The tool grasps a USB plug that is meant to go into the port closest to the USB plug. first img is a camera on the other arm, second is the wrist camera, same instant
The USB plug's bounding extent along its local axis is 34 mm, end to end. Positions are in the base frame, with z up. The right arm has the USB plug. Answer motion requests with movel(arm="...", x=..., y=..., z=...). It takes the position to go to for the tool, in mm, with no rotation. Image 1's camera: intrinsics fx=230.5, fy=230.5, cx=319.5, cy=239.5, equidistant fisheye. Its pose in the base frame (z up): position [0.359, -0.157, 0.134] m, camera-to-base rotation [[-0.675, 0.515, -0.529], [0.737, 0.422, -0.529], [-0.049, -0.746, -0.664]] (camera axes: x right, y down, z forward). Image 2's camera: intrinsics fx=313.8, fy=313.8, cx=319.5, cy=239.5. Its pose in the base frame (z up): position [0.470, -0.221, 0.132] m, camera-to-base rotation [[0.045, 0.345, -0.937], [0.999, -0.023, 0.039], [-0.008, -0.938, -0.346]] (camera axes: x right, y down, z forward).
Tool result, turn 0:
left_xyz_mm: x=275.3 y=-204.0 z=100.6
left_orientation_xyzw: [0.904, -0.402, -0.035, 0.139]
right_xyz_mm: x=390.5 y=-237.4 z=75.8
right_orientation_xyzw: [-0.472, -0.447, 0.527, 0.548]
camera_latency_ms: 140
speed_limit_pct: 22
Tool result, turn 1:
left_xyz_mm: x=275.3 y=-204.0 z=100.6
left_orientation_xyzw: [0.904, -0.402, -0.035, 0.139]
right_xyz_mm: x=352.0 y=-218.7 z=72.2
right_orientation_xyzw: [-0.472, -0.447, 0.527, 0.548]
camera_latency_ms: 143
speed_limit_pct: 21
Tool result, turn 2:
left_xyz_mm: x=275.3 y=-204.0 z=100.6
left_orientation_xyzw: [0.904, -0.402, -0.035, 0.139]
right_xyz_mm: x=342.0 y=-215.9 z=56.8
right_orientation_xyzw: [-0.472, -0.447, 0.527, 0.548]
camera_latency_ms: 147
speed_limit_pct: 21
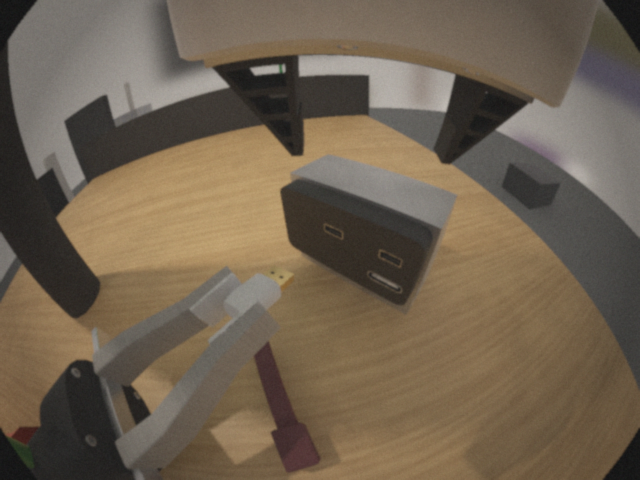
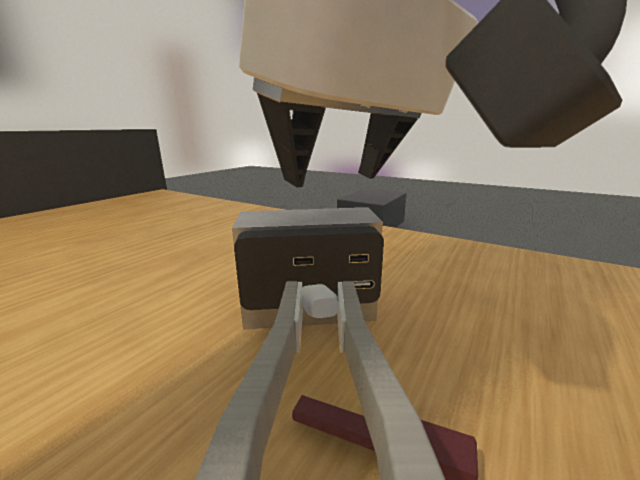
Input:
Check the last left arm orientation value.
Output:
[0.904, -0.402, -0.035, 0.139]
